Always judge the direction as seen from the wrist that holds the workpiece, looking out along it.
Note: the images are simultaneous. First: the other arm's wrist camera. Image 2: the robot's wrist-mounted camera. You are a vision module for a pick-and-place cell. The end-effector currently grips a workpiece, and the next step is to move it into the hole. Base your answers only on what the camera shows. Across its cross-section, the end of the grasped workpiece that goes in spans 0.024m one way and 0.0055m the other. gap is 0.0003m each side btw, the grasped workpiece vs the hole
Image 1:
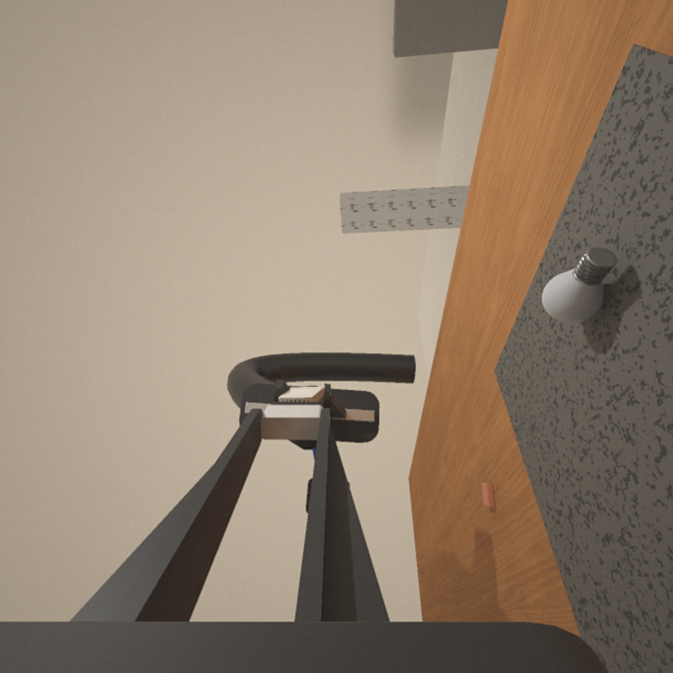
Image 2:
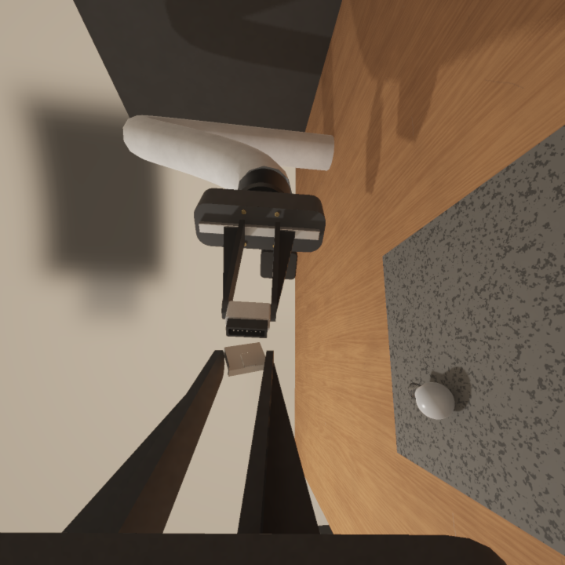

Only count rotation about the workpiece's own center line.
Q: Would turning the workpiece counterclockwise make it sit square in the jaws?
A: yes
